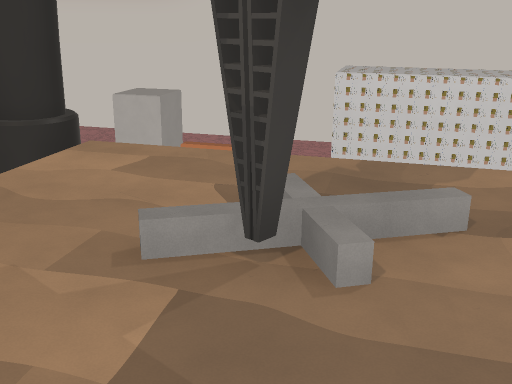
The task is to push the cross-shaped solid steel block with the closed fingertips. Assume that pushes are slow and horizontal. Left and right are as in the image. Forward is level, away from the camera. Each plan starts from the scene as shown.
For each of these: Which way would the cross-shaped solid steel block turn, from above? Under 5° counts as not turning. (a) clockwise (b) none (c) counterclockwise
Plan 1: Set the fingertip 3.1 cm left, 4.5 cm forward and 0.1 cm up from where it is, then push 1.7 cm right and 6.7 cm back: c
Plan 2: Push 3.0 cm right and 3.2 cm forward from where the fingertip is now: b
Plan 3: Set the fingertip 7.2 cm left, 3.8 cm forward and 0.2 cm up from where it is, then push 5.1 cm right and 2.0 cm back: c
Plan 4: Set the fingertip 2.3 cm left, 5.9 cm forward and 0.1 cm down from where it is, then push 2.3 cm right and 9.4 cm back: c
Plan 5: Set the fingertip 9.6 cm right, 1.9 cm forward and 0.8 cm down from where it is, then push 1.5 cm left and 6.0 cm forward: c
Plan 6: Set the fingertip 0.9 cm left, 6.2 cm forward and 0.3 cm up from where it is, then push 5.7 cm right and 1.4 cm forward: a
